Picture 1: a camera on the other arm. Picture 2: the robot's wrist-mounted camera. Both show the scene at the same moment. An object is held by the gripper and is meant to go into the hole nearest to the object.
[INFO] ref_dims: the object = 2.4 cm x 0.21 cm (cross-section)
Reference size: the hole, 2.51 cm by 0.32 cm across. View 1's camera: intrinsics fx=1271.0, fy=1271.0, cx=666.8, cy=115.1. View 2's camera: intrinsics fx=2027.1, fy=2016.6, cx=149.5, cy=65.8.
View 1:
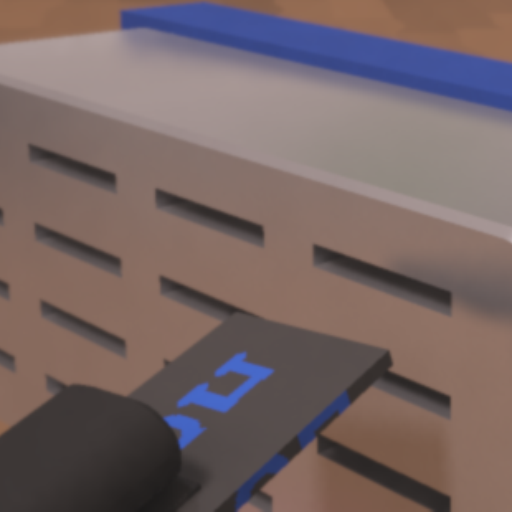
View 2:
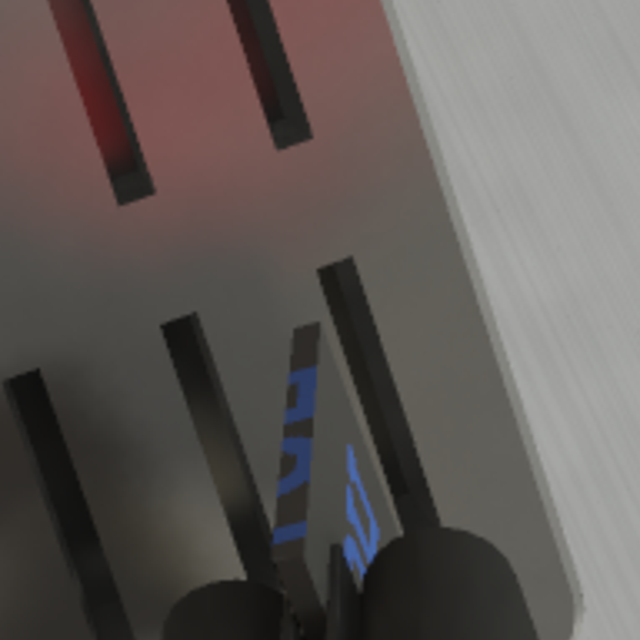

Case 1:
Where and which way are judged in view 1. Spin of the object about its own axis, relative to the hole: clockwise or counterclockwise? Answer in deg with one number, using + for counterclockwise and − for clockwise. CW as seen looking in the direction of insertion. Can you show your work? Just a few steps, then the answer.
Across its leading end, its midline runs from [310, 329] to [315, 343]
Matched to the hole, that would run from [311, 329] to [315, 343]
So it's rolled about 1° counterclockwise
So: 1
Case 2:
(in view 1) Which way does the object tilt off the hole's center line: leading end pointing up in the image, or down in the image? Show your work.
Leading end at [313, 336]
20 mm back along its center line: [183, 446]
If it were straight, that would be at [157, 393]
The difference has a component of 58.7 px down in the image
At about 9.59 px/mm, that's 58.7 / 9.59 = 6.1 mm
Its back end leans asin(6.1 / 20) = 18° that way, so its leading end points up in the image
So: up
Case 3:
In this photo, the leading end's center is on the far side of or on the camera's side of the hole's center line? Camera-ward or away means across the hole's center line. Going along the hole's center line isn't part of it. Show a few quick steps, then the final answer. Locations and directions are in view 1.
View 1: leading end at [313, 336], hole at [378, 278]
View 2: leading end at [358, 461], hole at [381, 406]
Let g be the gap along the axis, d the offset away from view 1's camera, and s the offset downward in view 1
s ≈ 3.9 mm
In view 1 it looks 9.1 mm out along the axis: 0.79 g + 0.61 d - 0.01 s = 9.1
In view 2 it looks 2.0 mm out along the axis: 0.34 g - 0.94 d + 0.1 s = 2.0
Solving: g = 10.1 mm, d = 1.9 mm
So: far side
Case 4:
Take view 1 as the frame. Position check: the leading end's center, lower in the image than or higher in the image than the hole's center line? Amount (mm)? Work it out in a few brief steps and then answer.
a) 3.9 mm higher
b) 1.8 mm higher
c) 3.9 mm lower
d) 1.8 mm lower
Leading end at [313, 336], hole at [378, 278]
Gap along the axis ≈ 10.1 mm
Pushed straight in, it lands at [379, 312]
Its miss has a component of 31.8 px down in the image
Scale that way ≈ 8.16 px/mm
Offset = 31.8 / 8.16 = 3.9 mm
So: c
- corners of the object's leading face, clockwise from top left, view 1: [237, 310], [390, 348], [394, 363], [242, 325]
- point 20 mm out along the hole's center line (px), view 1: [238, 326]
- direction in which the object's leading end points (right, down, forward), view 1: [0.47, -0.44, 0.77]
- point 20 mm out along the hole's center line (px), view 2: [445, 480]
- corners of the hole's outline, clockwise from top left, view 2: [315, 269], [352, 255], [446, 540], [410, 554]
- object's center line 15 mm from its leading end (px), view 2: [355, 569]
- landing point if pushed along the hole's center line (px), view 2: [331, 425]
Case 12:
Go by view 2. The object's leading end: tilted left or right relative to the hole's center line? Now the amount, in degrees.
right, 13°
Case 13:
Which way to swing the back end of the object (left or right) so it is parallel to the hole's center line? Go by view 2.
right
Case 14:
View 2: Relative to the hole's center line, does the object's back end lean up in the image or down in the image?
down
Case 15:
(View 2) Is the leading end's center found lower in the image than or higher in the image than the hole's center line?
lower
